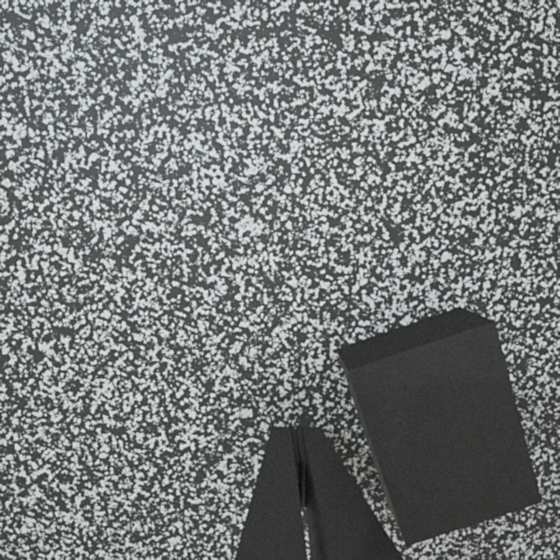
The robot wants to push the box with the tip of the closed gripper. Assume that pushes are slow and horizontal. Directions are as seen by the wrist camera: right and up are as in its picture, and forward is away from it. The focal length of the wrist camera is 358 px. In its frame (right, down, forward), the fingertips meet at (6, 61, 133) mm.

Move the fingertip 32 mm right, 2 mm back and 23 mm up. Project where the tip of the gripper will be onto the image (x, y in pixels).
(383, 385)

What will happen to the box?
It slides, and turns clockwise by about 25° (seen from above).
